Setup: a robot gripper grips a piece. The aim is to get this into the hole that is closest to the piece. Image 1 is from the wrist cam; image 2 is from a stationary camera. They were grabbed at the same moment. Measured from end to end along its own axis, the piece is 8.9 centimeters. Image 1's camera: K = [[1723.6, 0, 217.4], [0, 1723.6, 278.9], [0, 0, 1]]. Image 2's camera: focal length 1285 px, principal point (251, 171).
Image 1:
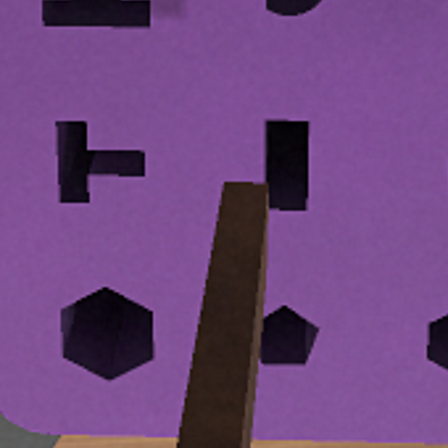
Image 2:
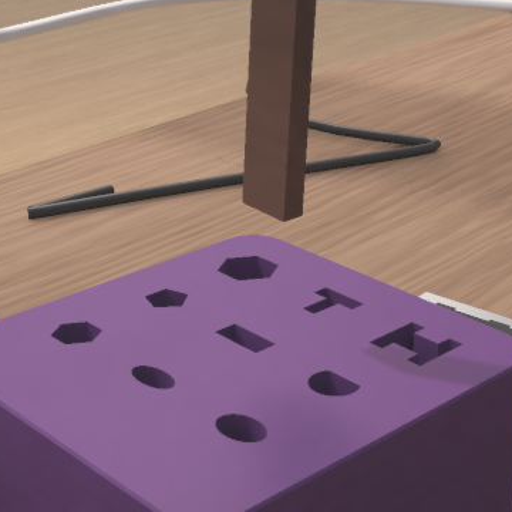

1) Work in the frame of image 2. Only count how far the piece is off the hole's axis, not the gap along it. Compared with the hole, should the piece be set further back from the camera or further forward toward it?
Further forward

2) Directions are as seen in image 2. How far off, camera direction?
0.7 mm too far from the camera.

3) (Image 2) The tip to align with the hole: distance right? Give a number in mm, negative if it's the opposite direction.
-4.5

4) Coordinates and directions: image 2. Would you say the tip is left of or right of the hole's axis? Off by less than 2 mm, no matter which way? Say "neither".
Right

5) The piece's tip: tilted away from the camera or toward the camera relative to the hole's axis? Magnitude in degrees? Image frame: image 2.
Away, 1°

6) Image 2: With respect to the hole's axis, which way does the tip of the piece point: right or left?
Left

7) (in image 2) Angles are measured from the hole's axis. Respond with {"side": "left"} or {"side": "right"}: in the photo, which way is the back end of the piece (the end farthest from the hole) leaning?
{"side": "right"}

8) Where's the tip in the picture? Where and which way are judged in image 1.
(245, 231)

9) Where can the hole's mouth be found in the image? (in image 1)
(286, 165)

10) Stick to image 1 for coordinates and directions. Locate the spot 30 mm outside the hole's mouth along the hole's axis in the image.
(281, 281)

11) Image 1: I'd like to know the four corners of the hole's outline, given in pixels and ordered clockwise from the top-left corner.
(265, 120), (309, 120), (307, 210), (264, 209)

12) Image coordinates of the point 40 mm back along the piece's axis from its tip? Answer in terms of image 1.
(220, 420)

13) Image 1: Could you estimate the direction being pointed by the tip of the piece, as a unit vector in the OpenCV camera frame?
[0.06, -0.39, 0.92]

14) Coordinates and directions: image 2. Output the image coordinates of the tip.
(272, 209)

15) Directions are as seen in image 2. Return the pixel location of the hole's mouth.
(245, 338)

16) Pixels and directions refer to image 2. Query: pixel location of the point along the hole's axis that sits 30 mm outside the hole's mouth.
(245, 178)

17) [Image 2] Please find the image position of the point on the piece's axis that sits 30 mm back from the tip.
(281, 38)

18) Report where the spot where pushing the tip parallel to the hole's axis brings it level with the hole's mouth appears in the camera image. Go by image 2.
(270, 336)

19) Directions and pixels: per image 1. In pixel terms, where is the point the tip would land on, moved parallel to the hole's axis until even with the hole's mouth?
(253, 143)

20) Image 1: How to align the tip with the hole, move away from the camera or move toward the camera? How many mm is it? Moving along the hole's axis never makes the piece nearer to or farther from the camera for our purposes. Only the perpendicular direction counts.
Away, 2.4 mm

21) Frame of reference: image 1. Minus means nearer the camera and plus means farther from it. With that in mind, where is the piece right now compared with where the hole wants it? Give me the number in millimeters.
-2.4 mm
